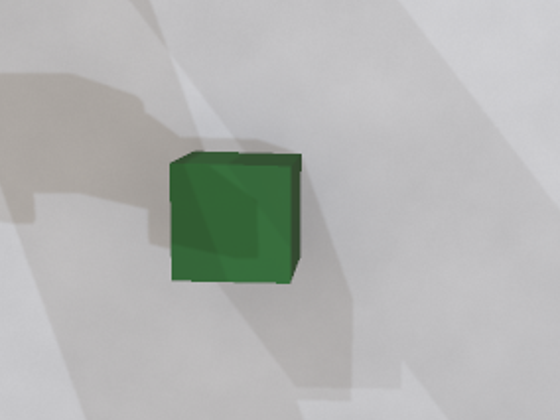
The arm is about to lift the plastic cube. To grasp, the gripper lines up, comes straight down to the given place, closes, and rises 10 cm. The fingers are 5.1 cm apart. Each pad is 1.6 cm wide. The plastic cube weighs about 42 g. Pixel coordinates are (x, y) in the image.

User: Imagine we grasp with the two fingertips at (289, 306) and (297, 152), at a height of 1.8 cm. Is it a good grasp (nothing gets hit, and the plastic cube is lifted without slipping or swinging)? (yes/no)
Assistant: yes
